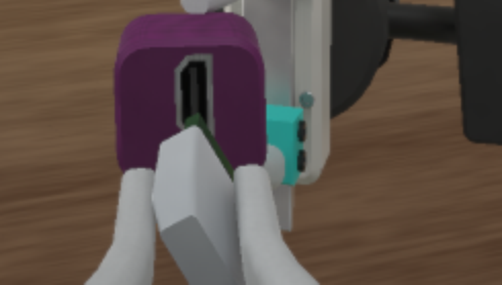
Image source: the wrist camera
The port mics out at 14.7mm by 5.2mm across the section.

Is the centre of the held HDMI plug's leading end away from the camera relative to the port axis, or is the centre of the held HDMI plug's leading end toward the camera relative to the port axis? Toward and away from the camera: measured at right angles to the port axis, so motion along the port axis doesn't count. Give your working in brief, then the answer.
Tip at (208, 150), port at (194, 96)
Gap along the axis ≈ 14.5 mm
Pushed straight in, it lands at (205, 112)
Its miss has a component of 16.3 px away from the camera
Scale that way ≈ 4.99 px/mm
Offset = 16.3 / 4.99 = 3.3 mm
Final answer: Away

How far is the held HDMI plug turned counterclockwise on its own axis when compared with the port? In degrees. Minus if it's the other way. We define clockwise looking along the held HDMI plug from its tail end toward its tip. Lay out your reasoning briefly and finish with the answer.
Across its tip, its midline runs from (197, 156) to (219, 145)
Matched to the port, that would run from (195, 150) to (220, 151)
So it's rolled about 29° counterclockwise
Final answer: 29

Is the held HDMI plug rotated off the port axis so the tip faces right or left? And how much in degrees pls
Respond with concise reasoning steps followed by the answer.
Tip at (208, 150)
20 mm back along its center line: (204, 223)
If it were straight, that would be at (212, 219)
The difference has a component of 8.4 px left
At about 6.62 px/mm, that's 8.4 / 6.62 = 1.3 mm
Its tail end leans asin(1.3 / 20) = 4° that way, so its tip points right
Final answer: 4° right

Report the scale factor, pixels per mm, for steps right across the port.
5.1

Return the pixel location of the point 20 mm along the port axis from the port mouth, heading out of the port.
(196, 149)

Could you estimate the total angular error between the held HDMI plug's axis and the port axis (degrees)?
4
